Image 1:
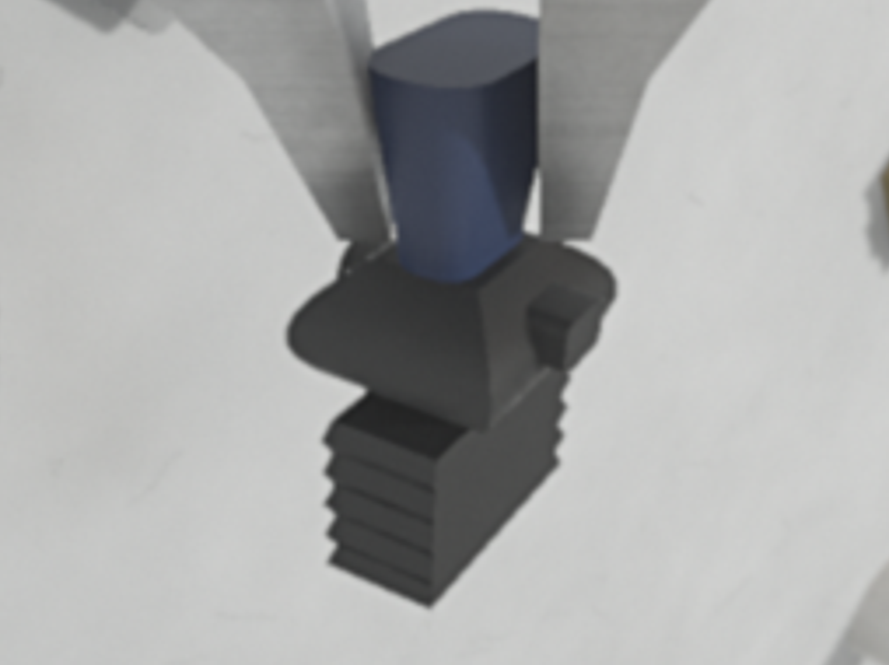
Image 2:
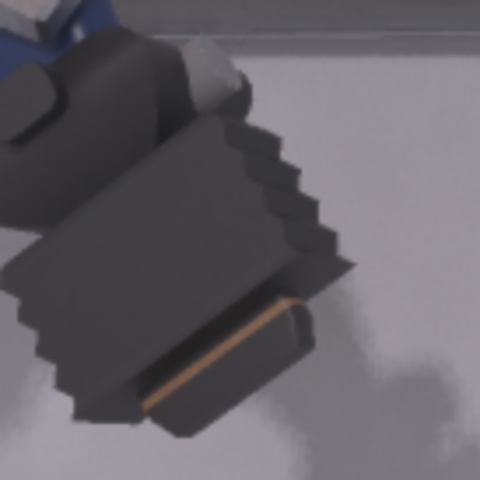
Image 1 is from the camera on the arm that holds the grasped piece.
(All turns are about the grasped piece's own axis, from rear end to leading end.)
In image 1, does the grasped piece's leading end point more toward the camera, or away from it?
away
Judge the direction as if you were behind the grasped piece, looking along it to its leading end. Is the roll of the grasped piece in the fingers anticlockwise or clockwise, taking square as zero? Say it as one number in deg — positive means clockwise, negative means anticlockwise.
28
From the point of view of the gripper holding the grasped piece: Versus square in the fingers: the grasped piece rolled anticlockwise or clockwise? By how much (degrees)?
clockwise, 28 deg
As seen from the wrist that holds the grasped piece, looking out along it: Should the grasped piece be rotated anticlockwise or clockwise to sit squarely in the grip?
anticlockwise
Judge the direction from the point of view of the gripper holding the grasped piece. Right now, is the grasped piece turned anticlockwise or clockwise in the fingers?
clockwise
